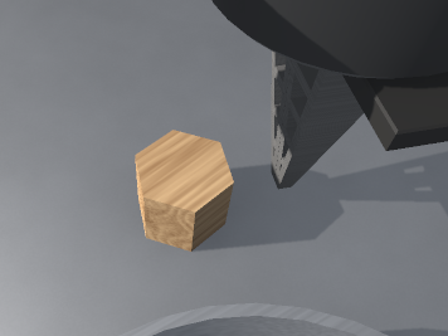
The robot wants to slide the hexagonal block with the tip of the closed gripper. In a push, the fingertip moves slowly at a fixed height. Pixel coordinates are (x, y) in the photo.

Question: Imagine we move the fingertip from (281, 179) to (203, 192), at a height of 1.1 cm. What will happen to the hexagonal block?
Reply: It slides along with almost no turn.

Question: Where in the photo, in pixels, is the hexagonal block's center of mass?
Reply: (182, 191)

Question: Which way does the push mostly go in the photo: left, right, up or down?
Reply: left
